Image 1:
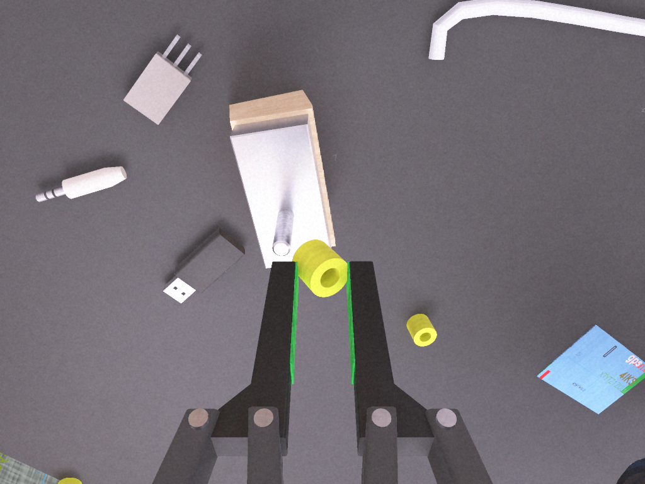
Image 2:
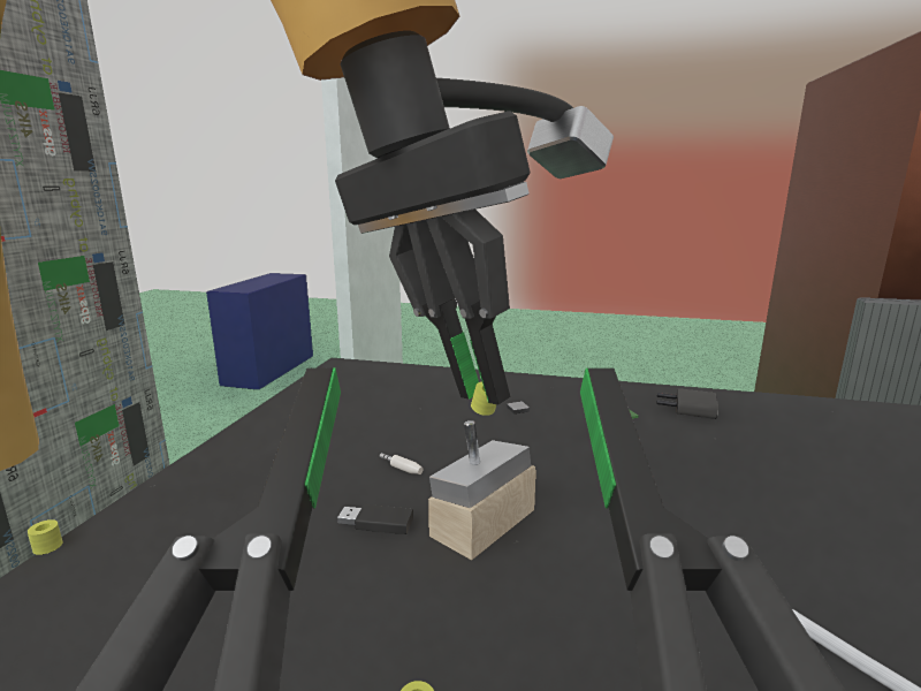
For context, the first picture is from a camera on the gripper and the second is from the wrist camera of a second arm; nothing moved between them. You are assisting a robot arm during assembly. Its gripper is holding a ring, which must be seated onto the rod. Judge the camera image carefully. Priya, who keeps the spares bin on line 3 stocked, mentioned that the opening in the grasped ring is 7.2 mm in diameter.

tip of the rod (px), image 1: [281, 249]
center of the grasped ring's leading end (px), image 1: [310, 257]
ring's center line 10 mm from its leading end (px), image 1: [324, 272]
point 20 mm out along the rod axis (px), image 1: [276, 282]
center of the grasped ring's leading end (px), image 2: [482, 407]
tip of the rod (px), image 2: [469, 422]
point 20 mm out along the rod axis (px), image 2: [464, 389]
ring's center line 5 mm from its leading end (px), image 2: [484, 400]
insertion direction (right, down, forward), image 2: [0.14, 0.97, 0.18]
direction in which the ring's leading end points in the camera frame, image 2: [-0.20, 0.83, 0.52]
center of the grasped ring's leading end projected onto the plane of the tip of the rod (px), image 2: [485, 423]
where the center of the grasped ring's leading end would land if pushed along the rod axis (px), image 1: [311, 242]
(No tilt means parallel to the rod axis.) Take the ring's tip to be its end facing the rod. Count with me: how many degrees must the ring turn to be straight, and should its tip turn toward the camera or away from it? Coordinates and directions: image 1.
4.3 degrees, toward the camera.
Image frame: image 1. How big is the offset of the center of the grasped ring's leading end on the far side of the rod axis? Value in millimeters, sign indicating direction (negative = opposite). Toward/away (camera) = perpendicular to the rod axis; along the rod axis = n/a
-4.0
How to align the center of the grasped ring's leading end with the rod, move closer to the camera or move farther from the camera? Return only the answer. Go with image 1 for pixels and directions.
farther
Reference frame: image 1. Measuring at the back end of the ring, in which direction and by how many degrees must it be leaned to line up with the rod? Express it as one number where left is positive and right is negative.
+28.6°
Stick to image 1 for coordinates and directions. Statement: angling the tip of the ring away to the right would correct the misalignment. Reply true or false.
true
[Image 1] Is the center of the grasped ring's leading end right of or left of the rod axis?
right
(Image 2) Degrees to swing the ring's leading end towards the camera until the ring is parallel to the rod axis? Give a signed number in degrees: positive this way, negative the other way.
22.6
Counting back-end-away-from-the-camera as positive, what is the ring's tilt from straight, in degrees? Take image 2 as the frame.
-22.6 degrees
